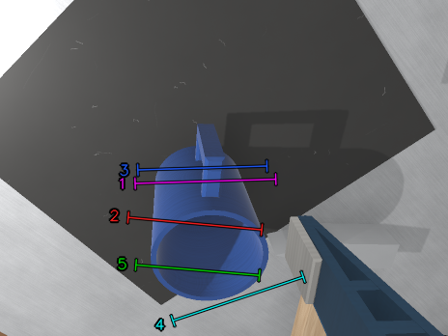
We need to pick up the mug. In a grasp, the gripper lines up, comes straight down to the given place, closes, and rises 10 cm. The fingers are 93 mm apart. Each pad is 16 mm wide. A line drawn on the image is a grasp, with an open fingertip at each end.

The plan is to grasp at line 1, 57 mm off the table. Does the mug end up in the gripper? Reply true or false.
true
